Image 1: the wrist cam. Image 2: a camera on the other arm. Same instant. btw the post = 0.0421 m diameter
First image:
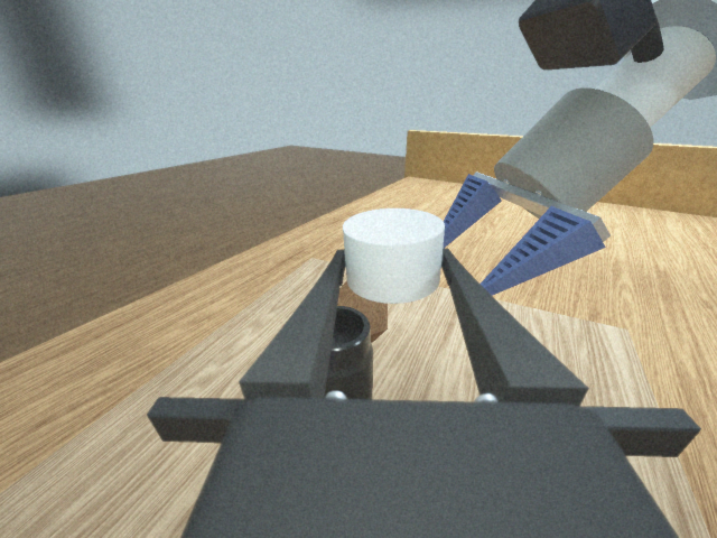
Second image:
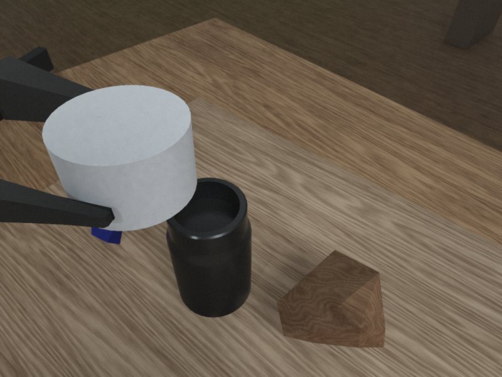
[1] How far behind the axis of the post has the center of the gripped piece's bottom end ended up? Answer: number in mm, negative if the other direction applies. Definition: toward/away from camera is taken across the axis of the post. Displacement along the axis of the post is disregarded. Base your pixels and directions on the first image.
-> -14.0

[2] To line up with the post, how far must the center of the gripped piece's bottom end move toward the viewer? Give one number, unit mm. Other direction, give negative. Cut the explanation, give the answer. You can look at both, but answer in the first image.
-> -14.0

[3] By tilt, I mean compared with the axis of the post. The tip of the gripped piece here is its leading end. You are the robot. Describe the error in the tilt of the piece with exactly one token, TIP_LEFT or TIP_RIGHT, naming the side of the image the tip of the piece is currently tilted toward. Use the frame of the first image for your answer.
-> TIP_RIGHT
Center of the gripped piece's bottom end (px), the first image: (392, 277)
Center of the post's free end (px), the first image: (335, 325)
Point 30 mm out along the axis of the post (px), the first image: (333, 283)
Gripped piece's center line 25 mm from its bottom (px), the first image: (392, 231)
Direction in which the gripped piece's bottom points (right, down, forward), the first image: [0.05, 0.88, 0.48]
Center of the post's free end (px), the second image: (206, 205)
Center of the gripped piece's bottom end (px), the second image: (135, 184)
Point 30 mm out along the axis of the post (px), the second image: (200, 160)
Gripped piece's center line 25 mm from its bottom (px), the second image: (121, 129)
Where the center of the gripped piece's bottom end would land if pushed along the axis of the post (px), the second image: (154, 249)
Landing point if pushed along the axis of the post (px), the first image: (389, 340)

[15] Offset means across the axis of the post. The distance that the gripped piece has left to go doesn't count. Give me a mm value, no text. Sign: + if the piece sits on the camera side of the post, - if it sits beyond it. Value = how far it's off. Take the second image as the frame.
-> 20.5

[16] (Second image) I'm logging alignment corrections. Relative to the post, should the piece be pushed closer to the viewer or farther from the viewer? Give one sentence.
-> It should be pushed farther from the viewer.
